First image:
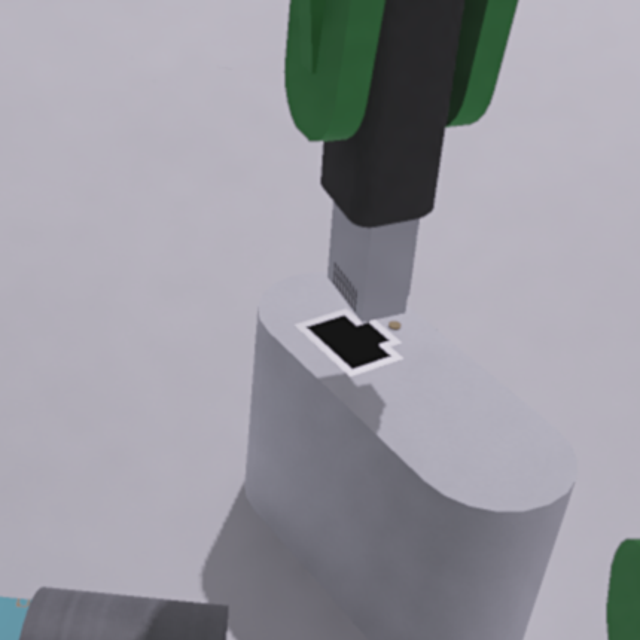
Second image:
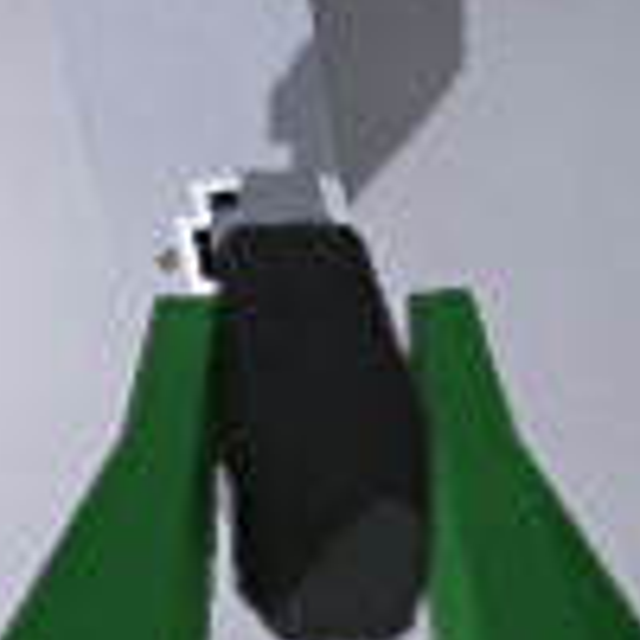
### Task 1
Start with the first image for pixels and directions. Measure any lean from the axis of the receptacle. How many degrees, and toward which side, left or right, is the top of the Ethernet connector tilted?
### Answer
2 degrees, left

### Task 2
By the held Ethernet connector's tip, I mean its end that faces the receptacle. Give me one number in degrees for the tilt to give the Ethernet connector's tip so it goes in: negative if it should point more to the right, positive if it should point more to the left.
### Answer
+2°

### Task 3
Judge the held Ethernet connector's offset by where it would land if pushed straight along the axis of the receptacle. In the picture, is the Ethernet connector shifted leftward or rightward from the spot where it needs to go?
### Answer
It's shifted rightward.

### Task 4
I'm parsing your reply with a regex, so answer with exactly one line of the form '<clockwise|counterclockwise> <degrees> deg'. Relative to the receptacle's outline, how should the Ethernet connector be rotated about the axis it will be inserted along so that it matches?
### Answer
counterclockwise 11 deg

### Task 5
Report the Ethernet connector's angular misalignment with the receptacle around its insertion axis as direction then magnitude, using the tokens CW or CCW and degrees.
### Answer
CW 11

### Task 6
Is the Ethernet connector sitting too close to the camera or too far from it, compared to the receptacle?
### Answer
Too close

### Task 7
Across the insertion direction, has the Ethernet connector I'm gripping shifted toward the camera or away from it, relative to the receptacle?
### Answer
It has shifted toward the camera.

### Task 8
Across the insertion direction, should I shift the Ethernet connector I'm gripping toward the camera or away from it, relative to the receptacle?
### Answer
I should shift it away from the camera.

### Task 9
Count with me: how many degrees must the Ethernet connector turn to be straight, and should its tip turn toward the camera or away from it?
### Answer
2 degrees, toward the camera.

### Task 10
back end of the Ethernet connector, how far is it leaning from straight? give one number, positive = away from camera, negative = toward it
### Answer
-2°
